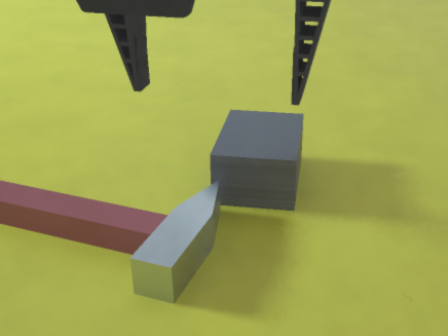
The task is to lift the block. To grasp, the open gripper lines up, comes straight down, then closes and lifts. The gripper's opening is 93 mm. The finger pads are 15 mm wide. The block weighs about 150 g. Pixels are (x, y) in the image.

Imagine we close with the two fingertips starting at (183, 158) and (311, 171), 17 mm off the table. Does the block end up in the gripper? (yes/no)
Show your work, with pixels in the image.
Way in: clear.
The fingers overlap it by 21 mm from their tips.
Width at the pads: 56 mm
Once gripped, the pads press on it head-on.
Weight: about 150 g
Center of mass: (260, 156), 11 mm horizontally from the middle of where it's gripped
The pads can hold that.
Answer: yes
